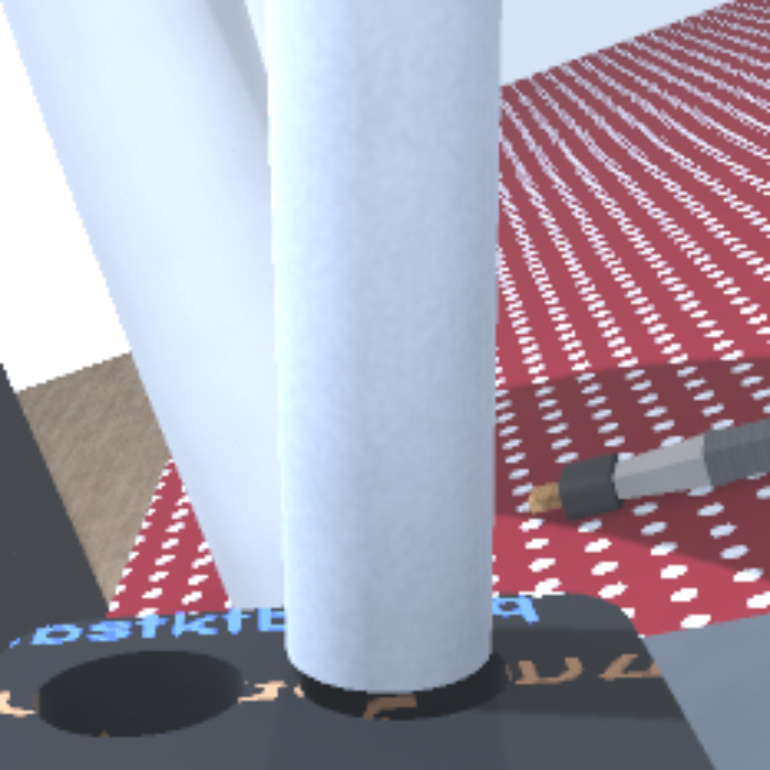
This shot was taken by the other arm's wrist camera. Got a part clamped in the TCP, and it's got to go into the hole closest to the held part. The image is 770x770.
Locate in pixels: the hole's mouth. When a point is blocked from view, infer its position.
[403, 675]
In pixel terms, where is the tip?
[388, 645]
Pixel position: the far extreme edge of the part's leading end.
[387, 603]
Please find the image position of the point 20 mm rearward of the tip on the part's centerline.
[386, 398]
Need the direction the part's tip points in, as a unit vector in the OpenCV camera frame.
[0.03, 0.93, 0.36]
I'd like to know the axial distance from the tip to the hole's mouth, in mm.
1.6
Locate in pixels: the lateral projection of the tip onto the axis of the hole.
[403, 655]
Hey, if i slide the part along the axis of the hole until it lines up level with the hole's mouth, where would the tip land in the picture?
[389, 664]
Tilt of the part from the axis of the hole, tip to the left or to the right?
left
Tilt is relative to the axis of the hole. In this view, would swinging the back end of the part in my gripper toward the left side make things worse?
No
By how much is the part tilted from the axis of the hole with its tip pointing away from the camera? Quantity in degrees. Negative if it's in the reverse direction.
3
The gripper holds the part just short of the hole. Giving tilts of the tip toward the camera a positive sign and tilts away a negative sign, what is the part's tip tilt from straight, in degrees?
-3°
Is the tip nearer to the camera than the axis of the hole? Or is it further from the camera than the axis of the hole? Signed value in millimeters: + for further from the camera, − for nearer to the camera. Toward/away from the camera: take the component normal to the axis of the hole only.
2.2
